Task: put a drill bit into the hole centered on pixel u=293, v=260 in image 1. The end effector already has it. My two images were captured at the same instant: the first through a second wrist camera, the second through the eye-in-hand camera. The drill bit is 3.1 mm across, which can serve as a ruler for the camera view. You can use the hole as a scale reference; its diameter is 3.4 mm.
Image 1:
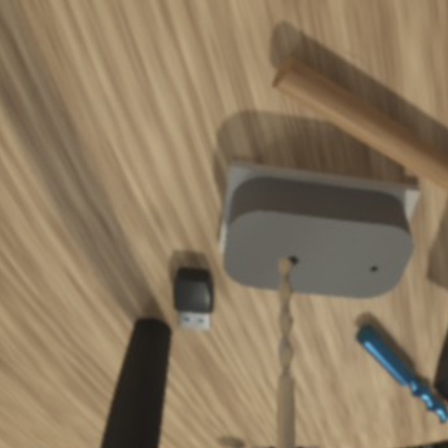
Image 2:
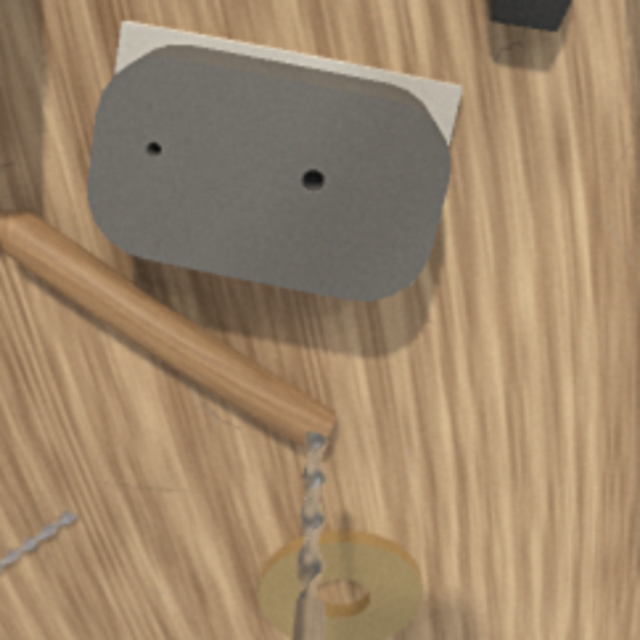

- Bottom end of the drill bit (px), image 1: (285, 260)
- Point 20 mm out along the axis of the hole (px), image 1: (293, 314)
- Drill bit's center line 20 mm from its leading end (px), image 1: (285, 334)
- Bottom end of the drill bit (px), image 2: (317, 437)
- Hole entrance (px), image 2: (313, 181)
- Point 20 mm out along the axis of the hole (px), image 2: (310, 227)
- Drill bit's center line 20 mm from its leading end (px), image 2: (312, 537)
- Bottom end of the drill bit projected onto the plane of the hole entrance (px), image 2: (320, 344)
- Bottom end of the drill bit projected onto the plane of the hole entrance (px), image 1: (285, 187)
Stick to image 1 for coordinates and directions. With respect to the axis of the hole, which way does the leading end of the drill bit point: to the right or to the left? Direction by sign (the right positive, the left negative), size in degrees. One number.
0
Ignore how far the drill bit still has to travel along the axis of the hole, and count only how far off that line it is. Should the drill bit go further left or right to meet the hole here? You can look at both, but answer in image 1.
right
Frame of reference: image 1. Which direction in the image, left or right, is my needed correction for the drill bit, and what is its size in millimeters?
Right, 1.8 mm
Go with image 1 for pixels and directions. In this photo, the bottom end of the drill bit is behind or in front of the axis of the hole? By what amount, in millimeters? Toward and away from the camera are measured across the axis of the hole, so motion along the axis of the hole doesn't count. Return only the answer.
27.9 mm in front
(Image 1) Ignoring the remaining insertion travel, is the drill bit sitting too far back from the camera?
No.
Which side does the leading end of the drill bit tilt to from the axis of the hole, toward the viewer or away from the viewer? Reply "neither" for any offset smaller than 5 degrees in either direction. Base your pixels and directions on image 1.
neither
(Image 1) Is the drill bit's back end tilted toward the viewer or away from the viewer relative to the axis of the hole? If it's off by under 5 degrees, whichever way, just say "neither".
neither
